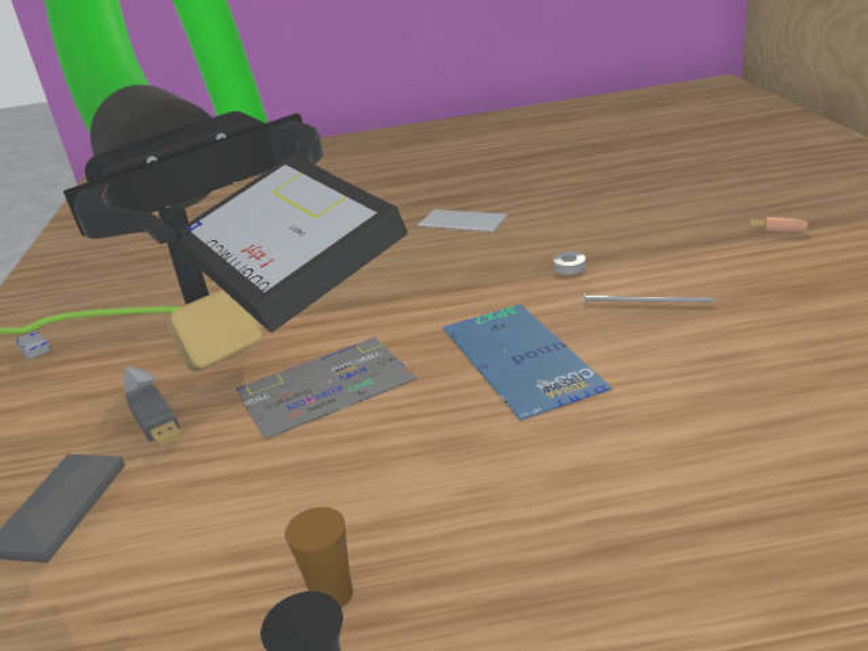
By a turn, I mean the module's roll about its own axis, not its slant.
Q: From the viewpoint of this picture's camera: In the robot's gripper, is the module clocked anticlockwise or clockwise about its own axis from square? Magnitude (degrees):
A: anticlockwise, 13°
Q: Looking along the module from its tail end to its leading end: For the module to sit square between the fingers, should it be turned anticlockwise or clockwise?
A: anticlockwise
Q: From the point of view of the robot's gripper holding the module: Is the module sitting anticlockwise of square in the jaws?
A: no
